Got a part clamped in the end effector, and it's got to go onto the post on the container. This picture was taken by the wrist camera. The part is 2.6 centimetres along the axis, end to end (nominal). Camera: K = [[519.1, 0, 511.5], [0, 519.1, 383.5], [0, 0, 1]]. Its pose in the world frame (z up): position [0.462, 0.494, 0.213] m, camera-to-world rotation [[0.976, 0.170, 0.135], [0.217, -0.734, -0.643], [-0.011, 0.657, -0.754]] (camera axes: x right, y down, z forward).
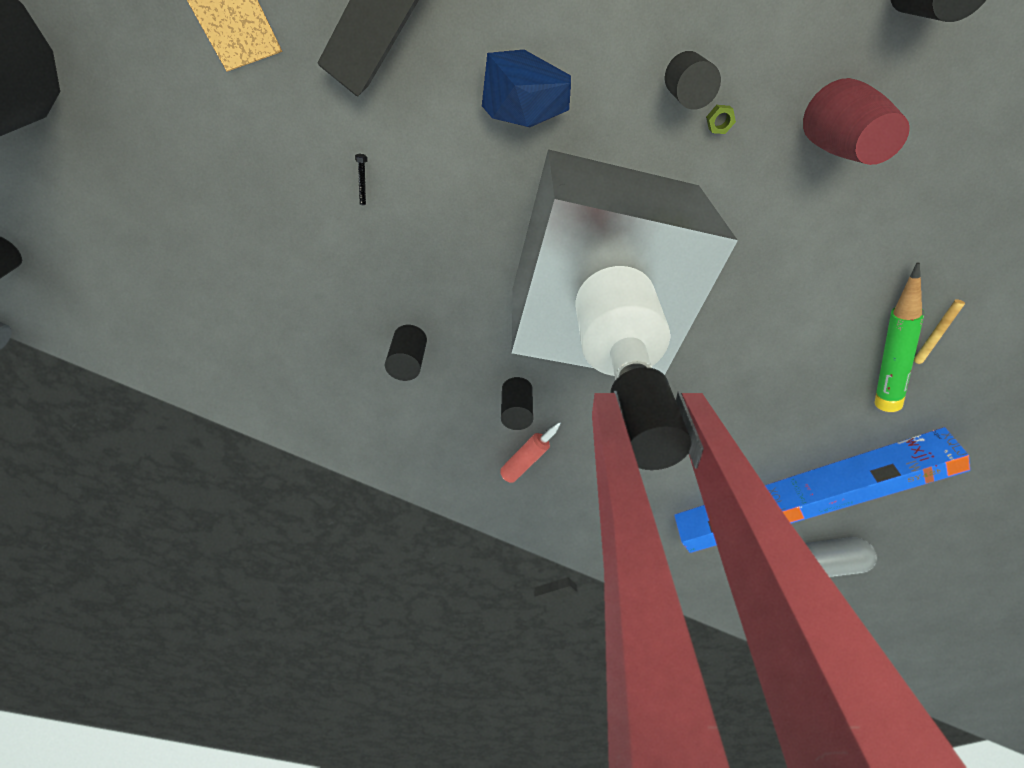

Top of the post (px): (634, 375)
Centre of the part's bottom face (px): (639, 388)
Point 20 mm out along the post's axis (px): (644, 417)
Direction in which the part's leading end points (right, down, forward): [-0.03, -0.66, 0.75]
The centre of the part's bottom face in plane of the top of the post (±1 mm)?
No
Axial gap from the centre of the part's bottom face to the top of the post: 8.0 mm
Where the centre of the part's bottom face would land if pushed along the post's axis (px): (634, 373)
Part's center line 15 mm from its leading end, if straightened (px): (647, 421)
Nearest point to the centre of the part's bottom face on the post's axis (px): (638, 391)
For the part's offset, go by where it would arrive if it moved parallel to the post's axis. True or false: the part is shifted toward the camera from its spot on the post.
True
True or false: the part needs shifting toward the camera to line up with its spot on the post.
False
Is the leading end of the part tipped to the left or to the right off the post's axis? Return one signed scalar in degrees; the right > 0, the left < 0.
-2
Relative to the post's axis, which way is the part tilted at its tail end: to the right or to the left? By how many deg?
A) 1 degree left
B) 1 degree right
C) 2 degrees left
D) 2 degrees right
D
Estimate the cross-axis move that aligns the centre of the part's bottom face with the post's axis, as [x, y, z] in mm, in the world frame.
[0.2, -1.0, 0.0]
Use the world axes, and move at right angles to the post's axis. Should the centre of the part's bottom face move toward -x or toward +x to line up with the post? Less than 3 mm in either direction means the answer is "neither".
neither
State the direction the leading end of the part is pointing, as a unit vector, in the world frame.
[-0.04, -0.01, -1.00]
